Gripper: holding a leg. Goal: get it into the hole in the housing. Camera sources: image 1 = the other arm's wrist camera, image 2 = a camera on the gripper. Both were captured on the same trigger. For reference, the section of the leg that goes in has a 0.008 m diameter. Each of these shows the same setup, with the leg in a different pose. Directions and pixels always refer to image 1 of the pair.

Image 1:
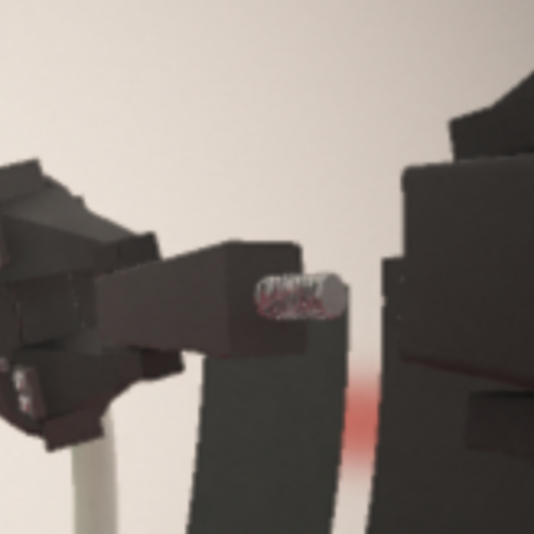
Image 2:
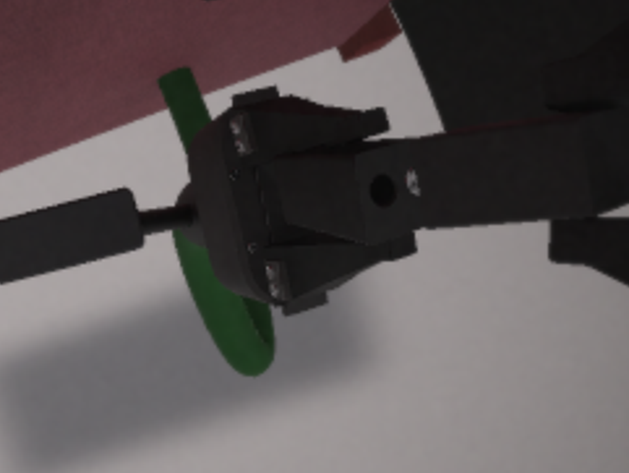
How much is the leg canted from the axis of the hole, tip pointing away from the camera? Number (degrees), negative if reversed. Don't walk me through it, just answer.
4
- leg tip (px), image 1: (333, 294)

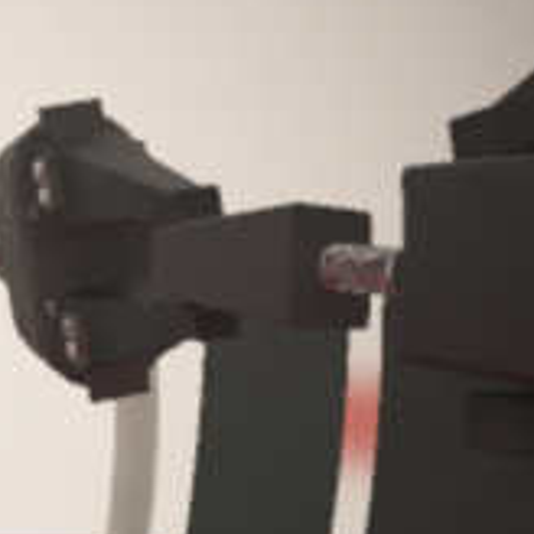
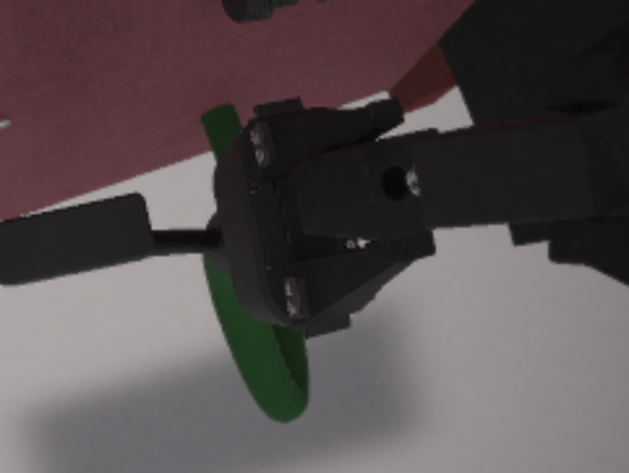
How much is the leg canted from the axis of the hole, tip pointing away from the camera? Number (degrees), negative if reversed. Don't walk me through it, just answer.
0
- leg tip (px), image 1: (403, 272)

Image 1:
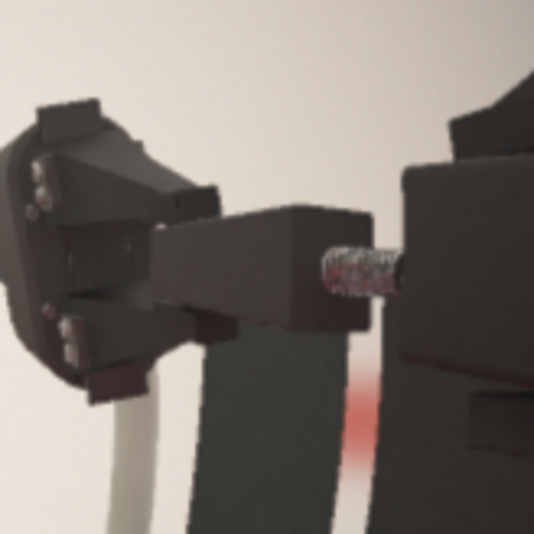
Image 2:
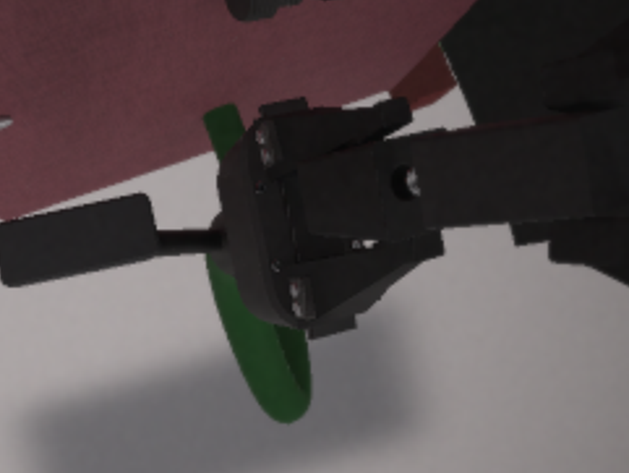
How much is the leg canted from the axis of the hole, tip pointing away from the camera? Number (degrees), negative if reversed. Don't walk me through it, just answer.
0
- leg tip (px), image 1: (407, 274)

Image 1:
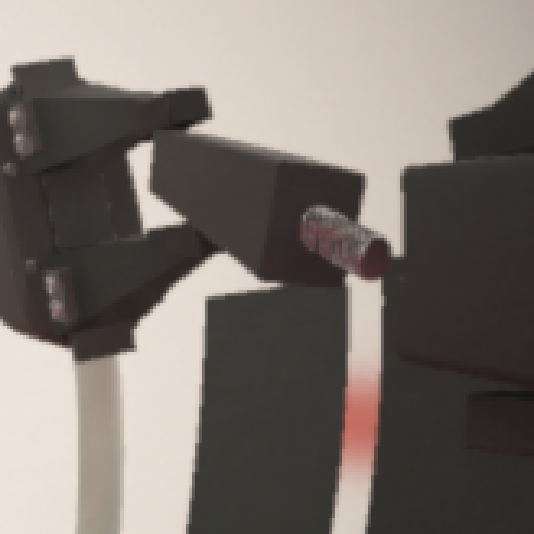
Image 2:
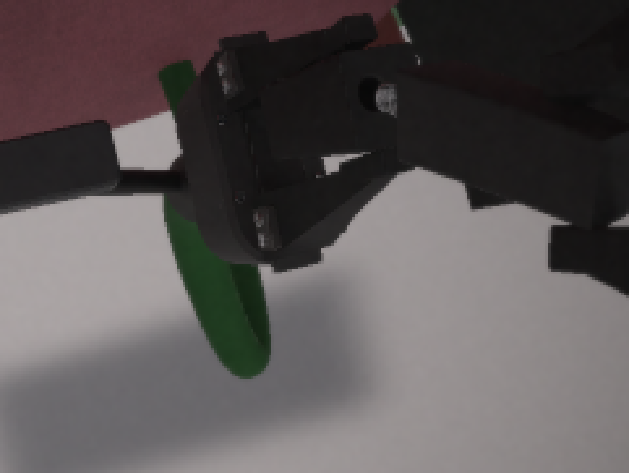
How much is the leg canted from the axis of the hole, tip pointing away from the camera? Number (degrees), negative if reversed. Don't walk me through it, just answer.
-4
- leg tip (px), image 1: (376, 259)

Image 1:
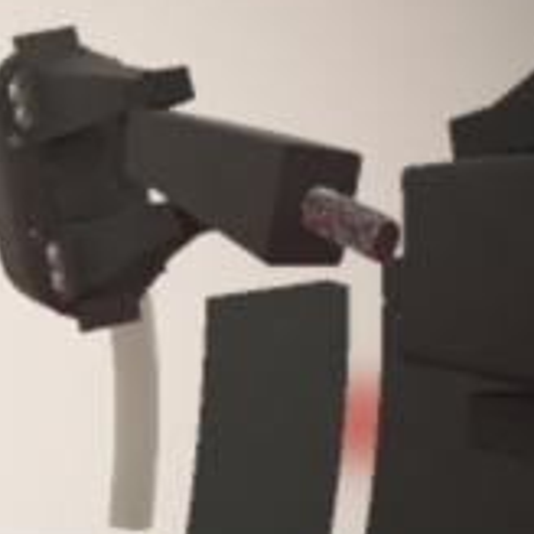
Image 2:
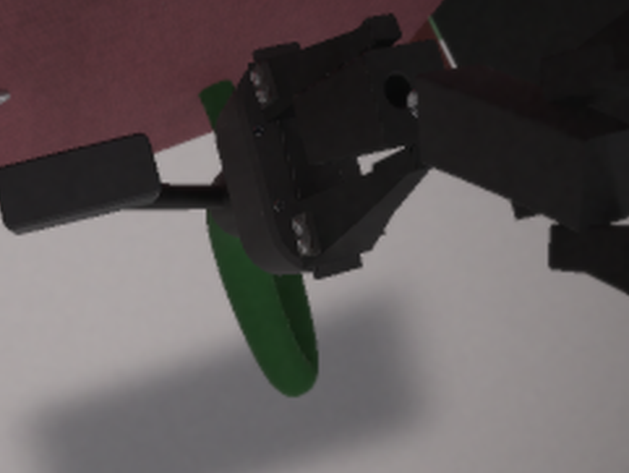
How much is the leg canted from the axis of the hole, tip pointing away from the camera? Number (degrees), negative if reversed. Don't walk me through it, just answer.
4
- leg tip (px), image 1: (387, 241)
